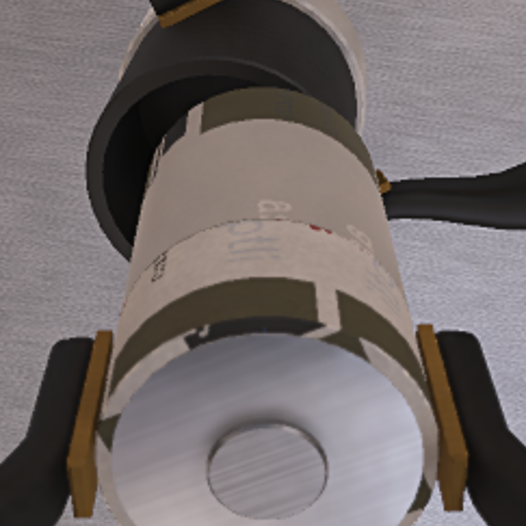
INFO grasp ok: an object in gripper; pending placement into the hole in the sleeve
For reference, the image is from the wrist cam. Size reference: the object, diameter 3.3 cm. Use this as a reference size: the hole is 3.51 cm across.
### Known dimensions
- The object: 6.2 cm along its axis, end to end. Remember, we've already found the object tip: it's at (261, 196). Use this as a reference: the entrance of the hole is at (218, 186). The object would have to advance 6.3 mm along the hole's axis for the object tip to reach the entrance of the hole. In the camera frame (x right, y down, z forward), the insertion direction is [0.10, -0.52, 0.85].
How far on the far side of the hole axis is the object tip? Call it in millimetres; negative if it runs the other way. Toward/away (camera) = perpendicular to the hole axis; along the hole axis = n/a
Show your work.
Tip at (261, 196), hole at (218, 186)
Gap along the axis ≈ 6.3 mm
Pushed straight in, it lands at (265, 177)
Its miss has a component of 20.5 px toward the camera
Scale that way ≈ 6.03 px/mm
Offset = 20.5 / 6.03 = 3.4 mm
=> -3.4

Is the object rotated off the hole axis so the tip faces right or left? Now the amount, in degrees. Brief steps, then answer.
Tip at (261, 196)
50 mm back along its center line: (265, 399)
If it were straight, that would be at (219, 411)
The difference has a component of 41.7 px right
At about 9.58 px/mm, that's 41.7 / 9.58 = 4.4 mm
Its back end leans asin(4.4 / 50) = 5° that way, so its tip points left
=> Left, 5°

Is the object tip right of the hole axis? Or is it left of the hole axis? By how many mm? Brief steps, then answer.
Tip at (261, 196), hole at (218, 186)
Gap along the axis ≈ 6.3 mm
Pushed straight in, it lands at (265, 177)
Its miss has a component of 44.2 px right
Scale that way ≈ 6.72 px/mm
Offset = 44.2 / 6.72 = 6.6 mm
=> Right, 6.6 mm

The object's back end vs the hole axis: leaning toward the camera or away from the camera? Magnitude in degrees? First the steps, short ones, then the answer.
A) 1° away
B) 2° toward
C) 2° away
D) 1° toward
If it were straight, the object would be seen about 27° from end-on
It's seen about 25° from end-on
Its back end leans 27 - 25 = 2° toward the camera, so its tip points away from the camera
=> B

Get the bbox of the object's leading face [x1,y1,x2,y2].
[147, 86, 376, 295]

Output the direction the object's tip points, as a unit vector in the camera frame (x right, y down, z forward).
[0.00, -0.49, 0.87]
